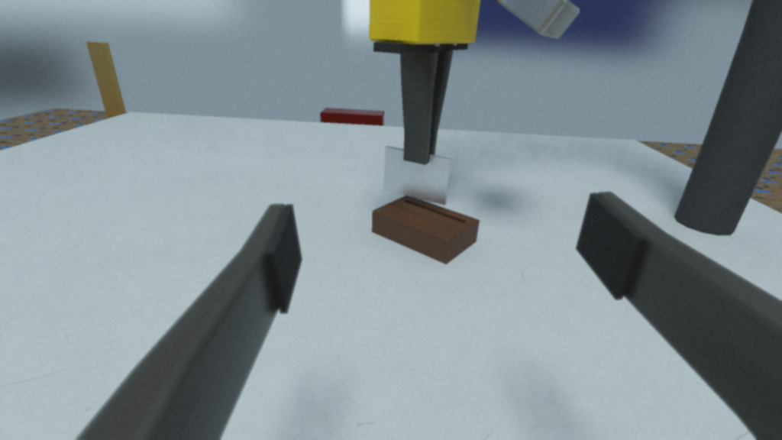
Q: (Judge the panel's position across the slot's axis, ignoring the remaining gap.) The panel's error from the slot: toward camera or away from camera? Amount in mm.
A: Away from camera, 14.0 mm.

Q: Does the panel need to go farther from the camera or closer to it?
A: Closer to the camera, by 14.0 mm.

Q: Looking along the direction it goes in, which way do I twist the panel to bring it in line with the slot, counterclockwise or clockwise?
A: Twist it 9.5° clockwise.

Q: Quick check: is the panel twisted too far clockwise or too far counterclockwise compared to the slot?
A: counterclockwise

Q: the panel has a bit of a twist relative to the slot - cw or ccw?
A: ccw

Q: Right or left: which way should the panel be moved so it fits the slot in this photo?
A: right

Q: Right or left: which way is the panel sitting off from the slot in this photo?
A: left
